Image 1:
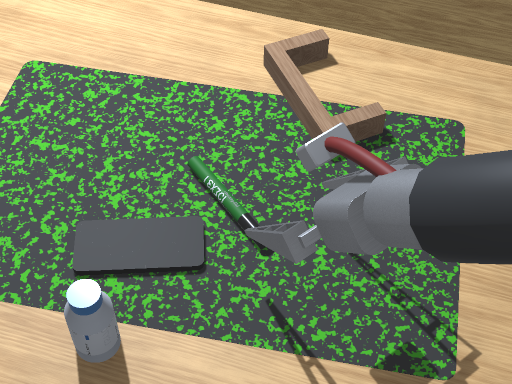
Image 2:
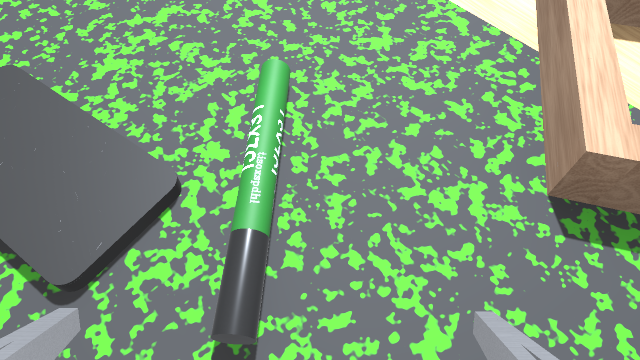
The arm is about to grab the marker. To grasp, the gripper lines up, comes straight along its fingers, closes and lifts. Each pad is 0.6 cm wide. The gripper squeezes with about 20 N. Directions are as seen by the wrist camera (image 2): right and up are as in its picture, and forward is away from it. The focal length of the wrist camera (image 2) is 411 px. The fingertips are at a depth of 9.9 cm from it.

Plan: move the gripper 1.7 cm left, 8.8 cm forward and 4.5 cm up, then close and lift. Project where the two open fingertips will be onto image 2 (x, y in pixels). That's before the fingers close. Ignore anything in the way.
(155, 154) and (364, 156)

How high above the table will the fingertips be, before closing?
1.2 cm

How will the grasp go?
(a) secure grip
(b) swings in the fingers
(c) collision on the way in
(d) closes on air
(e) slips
a
